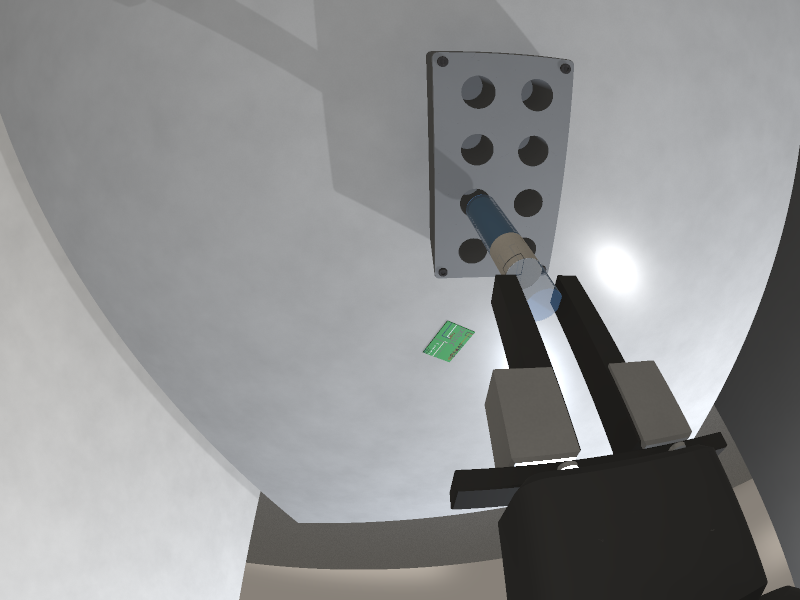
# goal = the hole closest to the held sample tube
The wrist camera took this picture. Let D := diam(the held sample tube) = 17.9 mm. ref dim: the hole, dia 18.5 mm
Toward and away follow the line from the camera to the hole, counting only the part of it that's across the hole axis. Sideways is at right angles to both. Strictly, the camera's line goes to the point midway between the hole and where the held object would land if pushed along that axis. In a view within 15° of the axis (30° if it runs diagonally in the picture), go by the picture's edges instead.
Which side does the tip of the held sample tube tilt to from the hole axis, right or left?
left
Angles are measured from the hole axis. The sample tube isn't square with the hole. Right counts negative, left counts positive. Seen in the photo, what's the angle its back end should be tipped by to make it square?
6°
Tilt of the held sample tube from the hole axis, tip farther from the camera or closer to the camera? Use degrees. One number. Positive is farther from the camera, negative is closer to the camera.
-8
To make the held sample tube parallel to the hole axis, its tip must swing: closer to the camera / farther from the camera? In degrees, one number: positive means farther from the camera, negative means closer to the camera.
+8
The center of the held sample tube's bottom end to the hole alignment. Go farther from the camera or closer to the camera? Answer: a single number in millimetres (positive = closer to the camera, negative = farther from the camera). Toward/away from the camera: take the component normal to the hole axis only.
-0.9
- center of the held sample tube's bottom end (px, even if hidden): [480, 207]
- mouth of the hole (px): [475, 203]
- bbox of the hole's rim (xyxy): [460, 188, 490, 217]
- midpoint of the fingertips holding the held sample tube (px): [532, 286]
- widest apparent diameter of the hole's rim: 31 px
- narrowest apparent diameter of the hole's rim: 28 px
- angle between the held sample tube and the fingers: 10°
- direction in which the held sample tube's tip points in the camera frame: [-0.16, -0.65, 0.74]
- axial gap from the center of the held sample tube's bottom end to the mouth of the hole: 9.9 mm
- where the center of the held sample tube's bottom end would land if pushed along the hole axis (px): [477, 200]
